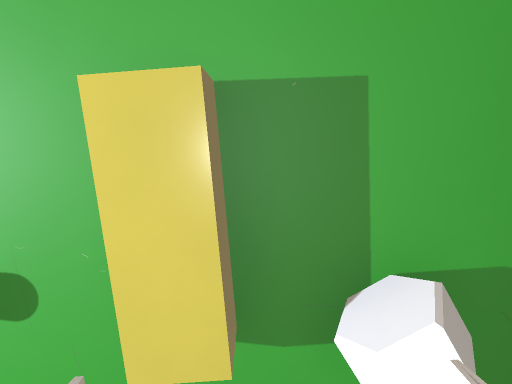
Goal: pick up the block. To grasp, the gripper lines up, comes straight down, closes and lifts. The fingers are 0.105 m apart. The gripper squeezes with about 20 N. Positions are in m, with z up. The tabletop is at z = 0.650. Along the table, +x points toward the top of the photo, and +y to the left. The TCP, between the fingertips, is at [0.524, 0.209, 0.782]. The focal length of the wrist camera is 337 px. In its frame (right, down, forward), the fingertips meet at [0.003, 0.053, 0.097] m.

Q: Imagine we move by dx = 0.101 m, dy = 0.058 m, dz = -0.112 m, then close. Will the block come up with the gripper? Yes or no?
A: No

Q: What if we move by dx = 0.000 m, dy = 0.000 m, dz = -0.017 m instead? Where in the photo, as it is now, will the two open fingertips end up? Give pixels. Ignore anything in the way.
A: [110, 345] and [420, 331]

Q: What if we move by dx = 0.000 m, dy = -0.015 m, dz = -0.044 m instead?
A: [172, 305] and [424, 294]

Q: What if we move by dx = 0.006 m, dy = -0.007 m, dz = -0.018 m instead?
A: [131, 328] and [443, 314]

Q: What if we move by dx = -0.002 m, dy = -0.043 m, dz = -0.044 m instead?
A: [239, 309] and [490, 298]

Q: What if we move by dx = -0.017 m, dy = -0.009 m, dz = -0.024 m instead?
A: [145, 376] and [432, 364]
